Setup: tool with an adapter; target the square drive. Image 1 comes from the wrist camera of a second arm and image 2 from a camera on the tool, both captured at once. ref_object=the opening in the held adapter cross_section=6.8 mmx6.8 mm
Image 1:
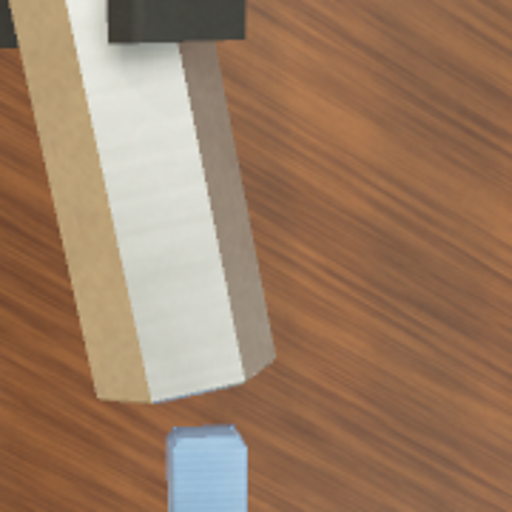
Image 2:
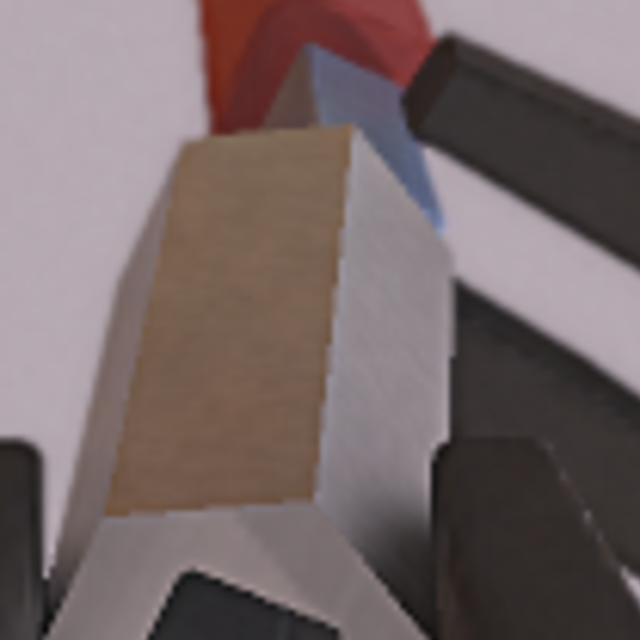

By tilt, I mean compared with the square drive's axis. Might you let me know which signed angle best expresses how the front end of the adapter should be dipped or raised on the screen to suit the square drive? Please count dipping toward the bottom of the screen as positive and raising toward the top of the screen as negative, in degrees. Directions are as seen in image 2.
+9°
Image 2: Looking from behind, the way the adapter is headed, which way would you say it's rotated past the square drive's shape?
Counterclockwise.
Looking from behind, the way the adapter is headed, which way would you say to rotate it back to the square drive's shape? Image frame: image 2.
Clockwise.
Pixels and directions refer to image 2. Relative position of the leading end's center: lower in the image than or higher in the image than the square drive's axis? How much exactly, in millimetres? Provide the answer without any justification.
0.6 mm higher
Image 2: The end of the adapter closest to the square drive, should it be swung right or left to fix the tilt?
It should be swung left.
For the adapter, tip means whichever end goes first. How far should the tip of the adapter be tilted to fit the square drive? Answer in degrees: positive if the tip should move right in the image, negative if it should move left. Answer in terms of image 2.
-5°
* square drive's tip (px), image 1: x=206, y=431
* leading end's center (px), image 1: x=187, y=380
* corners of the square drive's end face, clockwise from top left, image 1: x=172, y=425, x=233, y=423, x=240, y=437, x=177, y=439
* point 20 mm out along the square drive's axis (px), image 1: x=203, y=191
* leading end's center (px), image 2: x=285, y=264
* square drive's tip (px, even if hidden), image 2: x=362, y=255
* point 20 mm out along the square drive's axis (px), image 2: x=389, y=373
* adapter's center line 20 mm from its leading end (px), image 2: x=259, y=459
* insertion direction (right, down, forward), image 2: [-0.07, -0.21, 0.98]
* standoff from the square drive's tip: 3.7 mm
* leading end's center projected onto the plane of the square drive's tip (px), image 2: x=282, y=245
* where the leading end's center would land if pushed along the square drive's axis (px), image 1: x=188, y=422
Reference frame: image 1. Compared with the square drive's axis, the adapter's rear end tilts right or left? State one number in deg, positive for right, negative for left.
-11
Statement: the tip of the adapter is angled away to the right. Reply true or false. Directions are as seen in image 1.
true
